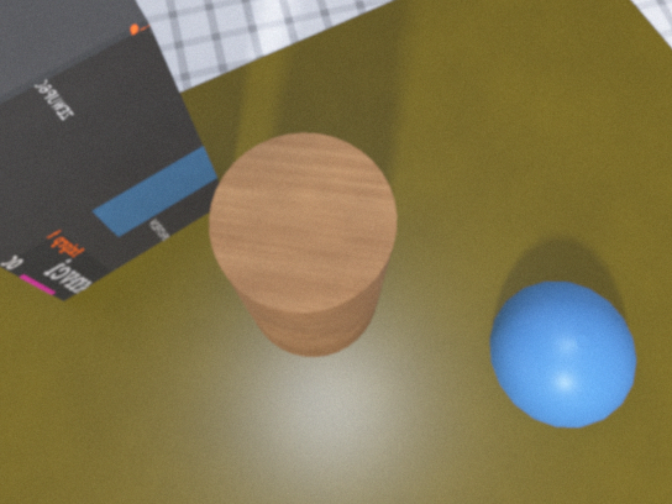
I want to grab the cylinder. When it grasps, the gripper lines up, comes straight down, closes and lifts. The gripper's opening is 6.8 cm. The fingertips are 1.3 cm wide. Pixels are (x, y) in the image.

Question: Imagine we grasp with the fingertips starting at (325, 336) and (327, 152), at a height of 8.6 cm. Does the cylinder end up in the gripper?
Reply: Yes.
